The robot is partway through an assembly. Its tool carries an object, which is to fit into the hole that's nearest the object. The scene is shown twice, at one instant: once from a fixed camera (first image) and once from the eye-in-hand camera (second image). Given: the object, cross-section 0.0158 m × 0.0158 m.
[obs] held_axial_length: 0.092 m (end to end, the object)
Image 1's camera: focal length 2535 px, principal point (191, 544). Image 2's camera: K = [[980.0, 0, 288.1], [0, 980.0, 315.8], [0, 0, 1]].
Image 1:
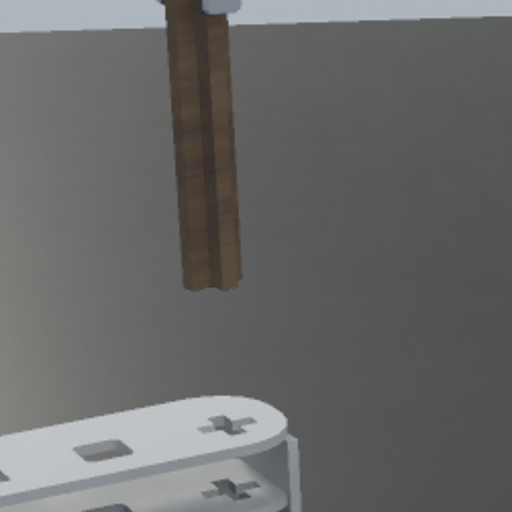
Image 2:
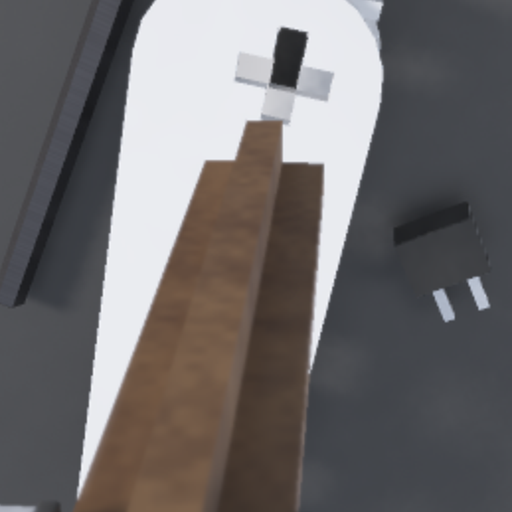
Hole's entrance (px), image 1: (227, 425)
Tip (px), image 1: (213, 283)
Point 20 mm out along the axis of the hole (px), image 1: (222, 354)
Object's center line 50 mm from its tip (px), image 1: (201, 96)
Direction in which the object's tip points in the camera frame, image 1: [0.06, 0.92, 0.38]
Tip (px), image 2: (265, 176)
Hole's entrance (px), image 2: (284, 77)
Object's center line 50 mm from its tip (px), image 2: (218, 386)
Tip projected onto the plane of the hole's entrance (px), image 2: (284, 87)
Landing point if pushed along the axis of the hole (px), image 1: (221, 426)

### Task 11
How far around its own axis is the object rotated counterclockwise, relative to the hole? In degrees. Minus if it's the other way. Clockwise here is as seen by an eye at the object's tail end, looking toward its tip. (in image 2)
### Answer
11

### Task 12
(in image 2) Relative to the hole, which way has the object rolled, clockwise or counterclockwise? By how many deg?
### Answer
Counterclockwise, 11°

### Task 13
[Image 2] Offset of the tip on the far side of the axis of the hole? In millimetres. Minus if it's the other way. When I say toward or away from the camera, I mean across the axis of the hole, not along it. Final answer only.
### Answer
1.7

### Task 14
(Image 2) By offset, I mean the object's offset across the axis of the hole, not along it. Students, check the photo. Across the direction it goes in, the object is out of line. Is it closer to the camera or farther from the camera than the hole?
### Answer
Farther

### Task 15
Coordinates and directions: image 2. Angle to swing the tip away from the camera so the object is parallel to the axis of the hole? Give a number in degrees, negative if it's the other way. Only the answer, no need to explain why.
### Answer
0

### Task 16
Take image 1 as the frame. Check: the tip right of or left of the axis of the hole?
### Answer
Left

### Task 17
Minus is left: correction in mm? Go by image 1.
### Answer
1.5 mm
